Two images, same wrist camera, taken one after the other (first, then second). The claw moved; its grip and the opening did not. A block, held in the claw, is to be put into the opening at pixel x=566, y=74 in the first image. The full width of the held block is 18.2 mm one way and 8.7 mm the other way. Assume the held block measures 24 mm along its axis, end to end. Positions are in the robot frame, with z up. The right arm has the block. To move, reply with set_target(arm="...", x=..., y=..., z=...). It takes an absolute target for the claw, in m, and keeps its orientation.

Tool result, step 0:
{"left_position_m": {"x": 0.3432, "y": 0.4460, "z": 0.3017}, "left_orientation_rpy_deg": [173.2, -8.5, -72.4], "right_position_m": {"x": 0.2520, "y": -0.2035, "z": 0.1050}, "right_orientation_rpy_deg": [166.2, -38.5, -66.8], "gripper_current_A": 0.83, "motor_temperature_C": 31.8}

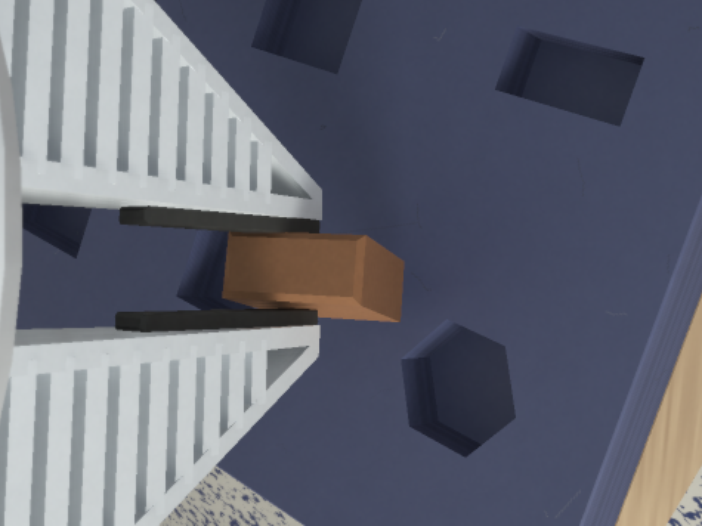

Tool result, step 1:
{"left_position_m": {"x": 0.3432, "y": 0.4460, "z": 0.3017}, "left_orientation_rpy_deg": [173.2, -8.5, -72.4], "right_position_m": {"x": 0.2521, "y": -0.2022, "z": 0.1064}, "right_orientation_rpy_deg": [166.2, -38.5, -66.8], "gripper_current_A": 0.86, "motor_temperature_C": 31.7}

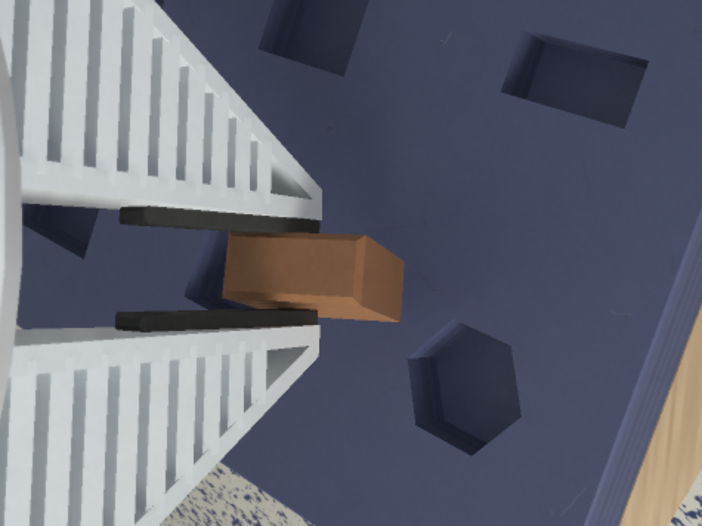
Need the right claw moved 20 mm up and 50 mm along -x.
set_target(arm="right", x=0.2021, y=-0.2022, z=0.1264)
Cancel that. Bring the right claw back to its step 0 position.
set_target(arm="right", x=0.2520, y=-0.2035, z=0.1050)
